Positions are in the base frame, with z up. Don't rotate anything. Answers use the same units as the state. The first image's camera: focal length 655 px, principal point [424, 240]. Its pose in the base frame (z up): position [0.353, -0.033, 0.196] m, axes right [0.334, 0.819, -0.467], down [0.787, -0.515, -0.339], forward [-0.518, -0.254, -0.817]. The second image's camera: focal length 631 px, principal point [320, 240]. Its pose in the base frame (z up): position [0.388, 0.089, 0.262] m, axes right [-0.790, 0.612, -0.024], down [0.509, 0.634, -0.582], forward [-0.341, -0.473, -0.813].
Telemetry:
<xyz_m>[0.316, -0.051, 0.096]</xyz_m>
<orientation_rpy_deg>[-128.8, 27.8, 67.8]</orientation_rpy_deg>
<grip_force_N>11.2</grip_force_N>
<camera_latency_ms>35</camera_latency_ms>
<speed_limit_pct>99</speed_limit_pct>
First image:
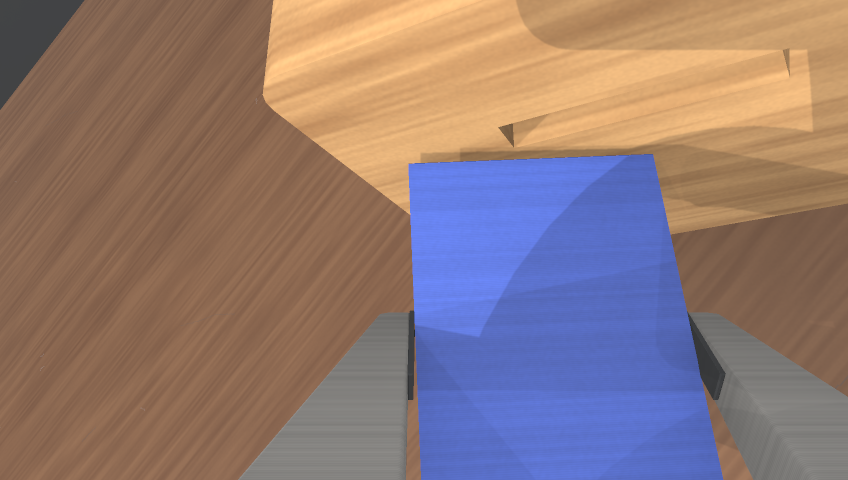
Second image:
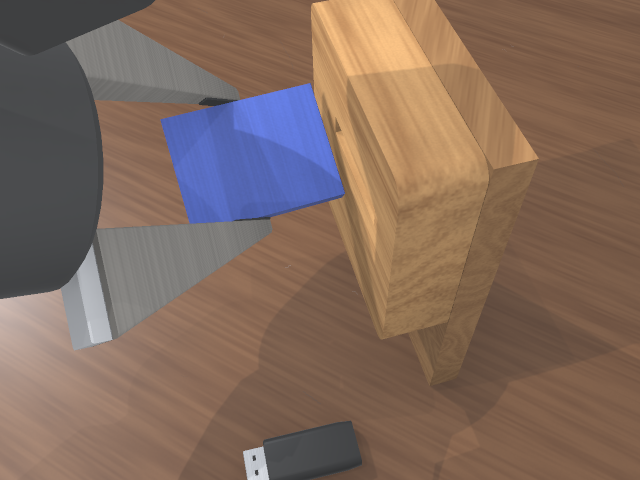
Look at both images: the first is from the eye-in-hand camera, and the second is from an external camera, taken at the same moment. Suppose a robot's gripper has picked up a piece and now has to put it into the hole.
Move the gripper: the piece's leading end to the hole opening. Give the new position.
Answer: [0.320, -0.031, 0.101]
